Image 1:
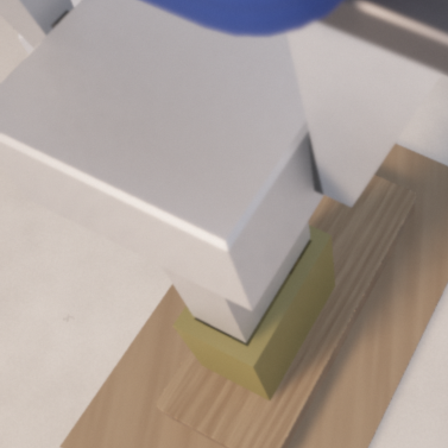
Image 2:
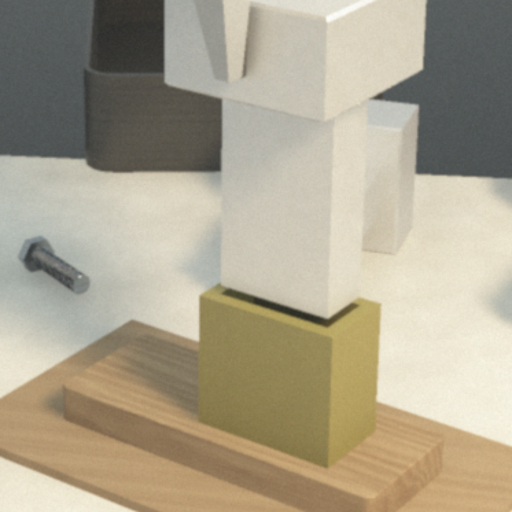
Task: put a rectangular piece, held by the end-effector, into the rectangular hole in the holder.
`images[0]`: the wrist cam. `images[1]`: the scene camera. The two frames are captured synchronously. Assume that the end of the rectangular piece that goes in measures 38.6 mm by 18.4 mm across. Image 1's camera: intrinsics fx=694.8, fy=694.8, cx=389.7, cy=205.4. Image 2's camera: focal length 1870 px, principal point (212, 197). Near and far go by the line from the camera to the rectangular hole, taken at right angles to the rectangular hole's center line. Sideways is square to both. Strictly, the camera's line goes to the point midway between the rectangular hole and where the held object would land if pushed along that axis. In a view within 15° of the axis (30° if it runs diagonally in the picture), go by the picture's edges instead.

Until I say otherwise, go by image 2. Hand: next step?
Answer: It's lined up and straight, so push it straight in.
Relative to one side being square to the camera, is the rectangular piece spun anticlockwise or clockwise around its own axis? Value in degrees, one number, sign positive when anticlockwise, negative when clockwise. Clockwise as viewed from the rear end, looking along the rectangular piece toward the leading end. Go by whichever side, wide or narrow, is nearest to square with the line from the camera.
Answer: -33
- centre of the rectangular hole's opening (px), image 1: (254, 278)
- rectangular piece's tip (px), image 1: (253, 275)
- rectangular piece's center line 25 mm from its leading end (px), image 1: (241, 240)
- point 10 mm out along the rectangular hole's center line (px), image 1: (250, 266)
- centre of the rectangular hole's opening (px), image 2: (289, 299)
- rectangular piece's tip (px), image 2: (290, 290)
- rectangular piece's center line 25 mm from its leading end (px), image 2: (291, 215)
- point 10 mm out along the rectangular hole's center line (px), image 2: (290, 269)
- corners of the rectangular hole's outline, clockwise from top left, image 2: (219, 293), (254, 272), (360, 305), (327, 327)
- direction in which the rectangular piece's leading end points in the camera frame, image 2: [0.00, 0.92, 0.39]
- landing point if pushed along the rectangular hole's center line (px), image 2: (289, 299)
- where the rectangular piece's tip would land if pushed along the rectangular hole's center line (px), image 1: (255, 278)
